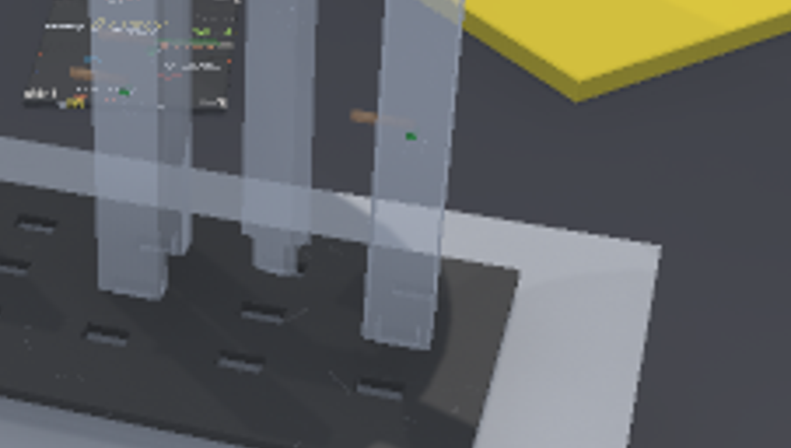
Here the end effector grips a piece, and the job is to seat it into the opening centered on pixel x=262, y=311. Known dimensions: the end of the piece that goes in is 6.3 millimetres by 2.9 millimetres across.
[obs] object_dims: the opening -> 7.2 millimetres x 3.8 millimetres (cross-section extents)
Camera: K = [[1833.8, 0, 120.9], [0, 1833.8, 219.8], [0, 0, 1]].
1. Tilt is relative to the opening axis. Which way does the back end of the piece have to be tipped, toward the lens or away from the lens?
Toward the lens
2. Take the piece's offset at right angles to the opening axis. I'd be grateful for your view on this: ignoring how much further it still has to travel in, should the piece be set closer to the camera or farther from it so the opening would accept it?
farther
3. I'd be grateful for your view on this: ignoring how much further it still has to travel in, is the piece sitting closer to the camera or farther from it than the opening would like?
closer
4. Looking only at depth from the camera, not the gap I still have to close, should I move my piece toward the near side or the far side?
Toward the far side.
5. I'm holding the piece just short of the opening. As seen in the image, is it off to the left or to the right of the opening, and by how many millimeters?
To the right, 1.7 mm
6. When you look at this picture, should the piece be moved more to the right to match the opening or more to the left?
left
